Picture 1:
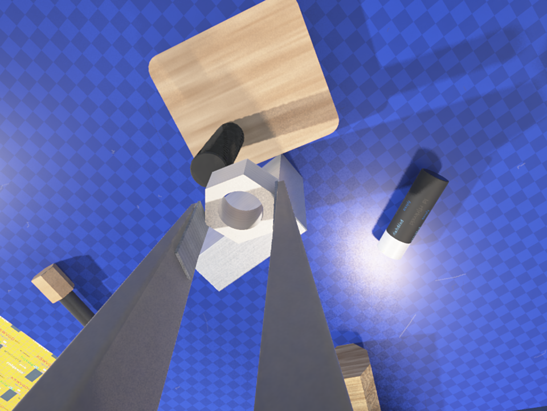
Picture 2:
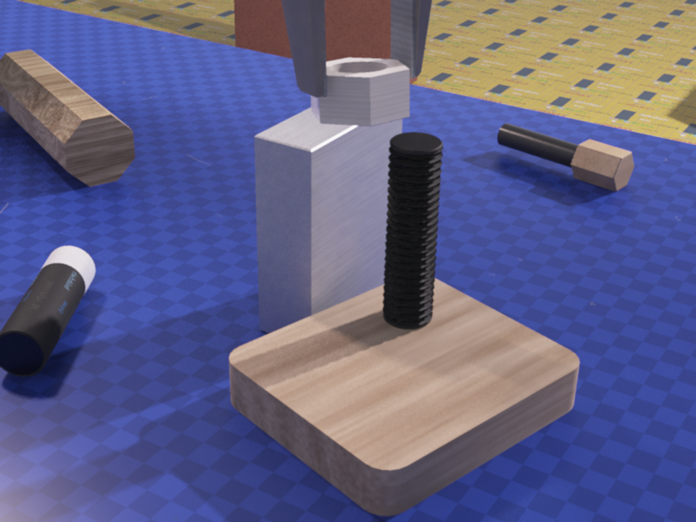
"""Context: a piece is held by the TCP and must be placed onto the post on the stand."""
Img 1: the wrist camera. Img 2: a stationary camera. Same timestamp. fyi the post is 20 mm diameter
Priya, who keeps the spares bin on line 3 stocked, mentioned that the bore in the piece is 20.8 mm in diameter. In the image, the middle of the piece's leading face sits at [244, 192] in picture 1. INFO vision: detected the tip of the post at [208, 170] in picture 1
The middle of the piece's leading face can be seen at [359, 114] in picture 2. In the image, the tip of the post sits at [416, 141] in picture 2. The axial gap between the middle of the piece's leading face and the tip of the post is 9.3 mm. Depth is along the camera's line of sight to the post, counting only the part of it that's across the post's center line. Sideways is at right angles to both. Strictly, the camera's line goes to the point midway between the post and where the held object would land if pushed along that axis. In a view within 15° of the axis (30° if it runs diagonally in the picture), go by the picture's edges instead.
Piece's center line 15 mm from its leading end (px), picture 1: [241, 208]
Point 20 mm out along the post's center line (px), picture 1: [199, 184]
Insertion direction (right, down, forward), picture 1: [0.04, -0.41, 0.91]
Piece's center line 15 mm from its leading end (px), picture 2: [358, 72]
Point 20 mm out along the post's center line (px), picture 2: [419, 88]
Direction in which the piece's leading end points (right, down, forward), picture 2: [0.03, 0.93, 0.36]
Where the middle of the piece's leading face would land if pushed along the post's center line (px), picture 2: [359, 138]
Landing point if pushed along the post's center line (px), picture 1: [246, 185]
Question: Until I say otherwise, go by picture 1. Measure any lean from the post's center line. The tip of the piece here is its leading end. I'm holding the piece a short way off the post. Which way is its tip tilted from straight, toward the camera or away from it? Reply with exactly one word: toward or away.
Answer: toward
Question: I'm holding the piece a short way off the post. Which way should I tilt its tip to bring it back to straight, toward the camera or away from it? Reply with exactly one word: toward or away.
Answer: away
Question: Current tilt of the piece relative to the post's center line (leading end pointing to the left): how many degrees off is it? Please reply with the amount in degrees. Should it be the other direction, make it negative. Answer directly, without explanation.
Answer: 3
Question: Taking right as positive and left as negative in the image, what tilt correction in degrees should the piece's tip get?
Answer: 3°
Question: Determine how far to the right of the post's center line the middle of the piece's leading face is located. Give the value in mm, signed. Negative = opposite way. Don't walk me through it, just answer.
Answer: 21
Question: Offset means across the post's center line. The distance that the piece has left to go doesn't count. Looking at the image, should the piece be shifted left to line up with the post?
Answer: Yes
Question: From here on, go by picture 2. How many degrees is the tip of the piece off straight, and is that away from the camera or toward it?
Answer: 7°, toward the camera
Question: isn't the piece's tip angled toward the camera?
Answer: yes
